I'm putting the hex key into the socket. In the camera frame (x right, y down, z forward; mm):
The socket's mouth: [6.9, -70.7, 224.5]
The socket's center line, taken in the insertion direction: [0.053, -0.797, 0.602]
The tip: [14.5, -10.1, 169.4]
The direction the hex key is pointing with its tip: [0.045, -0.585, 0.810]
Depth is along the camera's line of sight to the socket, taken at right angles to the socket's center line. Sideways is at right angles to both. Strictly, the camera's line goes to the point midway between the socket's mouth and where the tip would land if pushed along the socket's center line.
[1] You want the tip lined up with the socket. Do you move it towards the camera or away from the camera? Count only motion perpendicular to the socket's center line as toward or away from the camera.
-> away
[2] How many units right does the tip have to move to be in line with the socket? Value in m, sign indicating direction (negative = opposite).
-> -0.0121
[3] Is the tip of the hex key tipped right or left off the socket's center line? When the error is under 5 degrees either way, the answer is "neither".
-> neither
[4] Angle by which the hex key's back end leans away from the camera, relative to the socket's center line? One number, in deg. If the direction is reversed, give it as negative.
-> -17
